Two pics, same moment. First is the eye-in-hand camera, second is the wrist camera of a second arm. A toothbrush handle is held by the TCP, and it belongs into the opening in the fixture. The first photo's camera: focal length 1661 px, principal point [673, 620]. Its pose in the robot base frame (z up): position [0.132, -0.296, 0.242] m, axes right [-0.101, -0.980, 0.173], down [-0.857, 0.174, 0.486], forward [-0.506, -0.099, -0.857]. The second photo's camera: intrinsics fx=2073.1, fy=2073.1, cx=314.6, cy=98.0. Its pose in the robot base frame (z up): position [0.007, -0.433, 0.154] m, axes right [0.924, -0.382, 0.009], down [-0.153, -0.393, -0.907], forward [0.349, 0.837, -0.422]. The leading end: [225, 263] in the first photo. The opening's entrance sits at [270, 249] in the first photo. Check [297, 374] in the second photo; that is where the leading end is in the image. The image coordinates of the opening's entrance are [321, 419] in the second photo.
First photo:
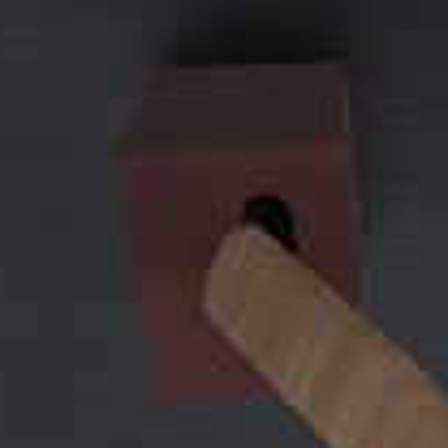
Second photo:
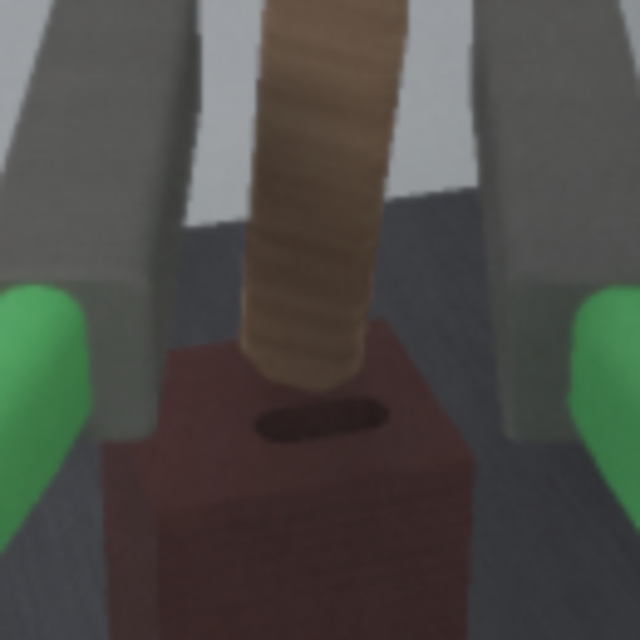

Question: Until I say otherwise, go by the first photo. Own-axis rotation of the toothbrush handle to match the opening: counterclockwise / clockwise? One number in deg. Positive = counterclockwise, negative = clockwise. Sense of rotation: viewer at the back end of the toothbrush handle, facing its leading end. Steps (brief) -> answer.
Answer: Across its leading end, its midline runs from [213, 291] to [238, 236]
Matched to the opening, that would run from [229, 292] to [221, 234]
So it's rolled about 31° clockwise
Answer: 31

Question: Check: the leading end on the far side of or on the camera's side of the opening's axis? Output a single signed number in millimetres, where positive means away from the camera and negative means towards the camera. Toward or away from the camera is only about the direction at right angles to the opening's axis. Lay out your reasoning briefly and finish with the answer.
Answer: The first photo: leading end at [225, 263], opening at [270, 249]
The second photo: leading end at [297, 374], opening at [321, 419]
Let g be the gap along the axis, d the offset away from the first photo's camera, and s the offset to the right in the first photo
s ≈ -4.9 mm
In the first photo it looks 2.6 mm out along the axis: 0.29 g + 0.96 d + 0.04 s = 2.6
In the second photo it looks 4.4 mm out along the axis: 0.83 g - 0.02 d - 0.56 s = 4.4
Solving: g = 2.1 mm, d = 2.3 mm
Answer: 2.3

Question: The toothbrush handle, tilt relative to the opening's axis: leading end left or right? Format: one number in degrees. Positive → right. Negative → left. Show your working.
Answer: Leading end at [225, 263]
50 mm back along its center line: [384, 416]
If it were straight, that would be at [194, 421]
The difference has a component of 186.9 px right
At about 10.73 px/mm, that's 186.9 / 10.73 = 17.4 mm
Its back end leans asin(17.4 / 50) = 20° that way, so its leading end points left
Answer: -20

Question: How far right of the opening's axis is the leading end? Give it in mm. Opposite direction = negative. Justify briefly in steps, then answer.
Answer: Leading end at [225, 263], opening at [270, 249]
Gap along the axis ≈ 2.0 mm
Pushed straight in, it lands at [226, 258]
Its miss has a component of 41.9 px left
Scale that way ≈ 8.61 px/mm
Offset = 41.9 / 8.61 = 4.9 mm
Answer: -4.9

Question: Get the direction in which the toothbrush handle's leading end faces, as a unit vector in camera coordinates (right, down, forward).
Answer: [-0.51, -0.46, 0.73]

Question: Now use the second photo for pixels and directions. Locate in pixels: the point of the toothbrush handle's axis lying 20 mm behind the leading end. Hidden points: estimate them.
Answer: [311, 244]

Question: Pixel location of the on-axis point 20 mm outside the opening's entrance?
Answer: [323, 240]

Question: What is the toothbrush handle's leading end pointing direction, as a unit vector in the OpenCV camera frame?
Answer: [-0.07, 0.70, 0.71]

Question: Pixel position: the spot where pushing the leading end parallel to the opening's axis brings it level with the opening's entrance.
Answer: [297, 392]

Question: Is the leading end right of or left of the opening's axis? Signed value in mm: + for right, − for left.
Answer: -2.4

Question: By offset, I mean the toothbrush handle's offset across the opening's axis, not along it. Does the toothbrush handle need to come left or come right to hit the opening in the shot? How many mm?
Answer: Right, 2.4 mm

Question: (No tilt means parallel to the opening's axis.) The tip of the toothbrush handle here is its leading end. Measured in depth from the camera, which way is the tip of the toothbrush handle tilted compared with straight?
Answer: Away from the camera

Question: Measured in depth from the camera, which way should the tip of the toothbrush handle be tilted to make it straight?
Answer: Toward the camera
